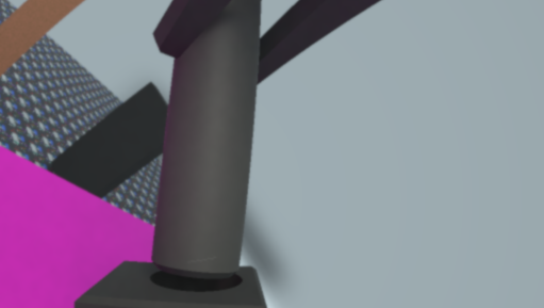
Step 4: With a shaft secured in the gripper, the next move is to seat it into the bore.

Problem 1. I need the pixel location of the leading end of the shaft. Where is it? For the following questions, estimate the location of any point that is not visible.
(194, 270)

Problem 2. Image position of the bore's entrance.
(196, 278)

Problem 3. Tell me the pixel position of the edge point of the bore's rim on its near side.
(195, 291)

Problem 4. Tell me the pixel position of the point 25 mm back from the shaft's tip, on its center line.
(204, 176)

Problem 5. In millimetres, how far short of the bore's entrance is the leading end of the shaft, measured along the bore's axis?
1.9 mm

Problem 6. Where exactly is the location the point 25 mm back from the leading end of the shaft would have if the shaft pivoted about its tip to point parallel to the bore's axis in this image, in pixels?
(196, 175)

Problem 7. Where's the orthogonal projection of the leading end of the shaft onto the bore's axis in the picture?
(196, 271)

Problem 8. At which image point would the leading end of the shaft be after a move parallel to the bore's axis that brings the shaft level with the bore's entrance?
(194, 277)

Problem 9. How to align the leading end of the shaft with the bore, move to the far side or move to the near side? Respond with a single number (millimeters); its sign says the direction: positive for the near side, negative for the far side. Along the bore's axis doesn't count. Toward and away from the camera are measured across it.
0.3

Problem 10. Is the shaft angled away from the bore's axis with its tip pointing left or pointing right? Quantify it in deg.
5° left

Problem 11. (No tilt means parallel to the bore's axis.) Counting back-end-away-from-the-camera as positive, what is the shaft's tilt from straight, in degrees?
5 degrees

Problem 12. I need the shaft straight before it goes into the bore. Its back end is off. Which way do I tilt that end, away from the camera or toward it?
Toward the camera.

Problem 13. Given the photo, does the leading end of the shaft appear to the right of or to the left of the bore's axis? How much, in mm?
0.5 mm left

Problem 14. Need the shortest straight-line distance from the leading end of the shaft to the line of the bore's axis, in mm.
0.6
